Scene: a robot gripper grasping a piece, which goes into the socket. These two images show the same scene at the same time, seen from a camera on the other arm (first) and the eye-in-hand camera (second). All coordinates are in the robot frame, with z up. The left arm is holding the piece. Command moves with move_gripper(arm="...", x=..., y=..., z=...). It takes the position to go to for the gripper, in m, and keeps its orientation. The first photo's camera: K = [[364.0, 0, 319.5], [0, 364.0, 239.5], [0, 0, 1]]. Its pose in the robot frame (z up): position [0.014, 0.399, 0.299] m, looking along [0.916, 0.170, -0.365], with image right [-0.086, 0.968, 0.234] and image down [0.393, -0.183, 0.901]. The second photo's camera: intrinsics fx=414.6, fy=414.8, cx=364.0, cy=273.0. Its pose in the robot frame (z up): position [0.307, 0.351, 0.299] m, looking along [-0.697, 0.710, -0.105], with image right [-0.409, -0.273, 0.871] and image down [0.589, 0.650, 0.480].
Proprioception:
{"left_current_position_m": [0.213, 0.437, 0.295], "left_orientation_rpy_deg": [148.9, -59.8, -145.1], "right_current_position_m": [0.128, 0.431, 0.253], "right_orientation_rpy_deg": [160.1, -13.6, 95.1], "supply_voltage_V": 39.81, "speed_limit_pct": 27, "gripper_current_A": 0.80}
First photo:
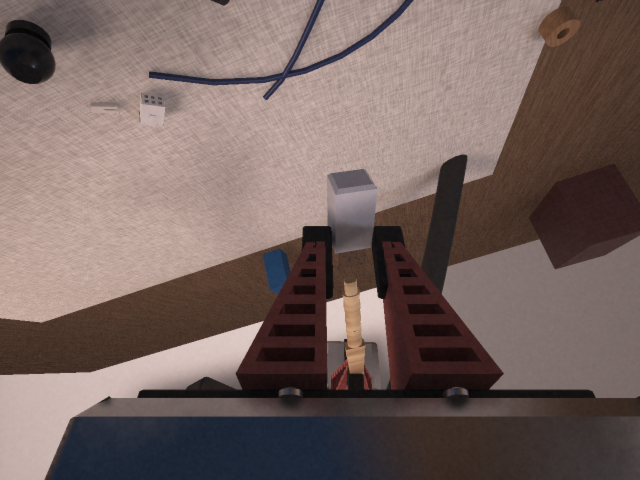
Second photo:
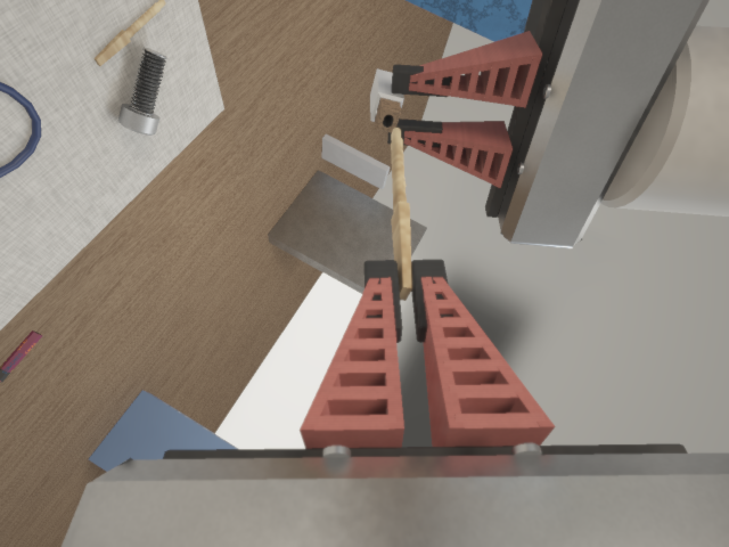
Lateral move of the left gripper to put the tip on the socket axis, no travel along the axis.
move_gripper(arm="left", x=0.214, y=0.437, z=0.292)
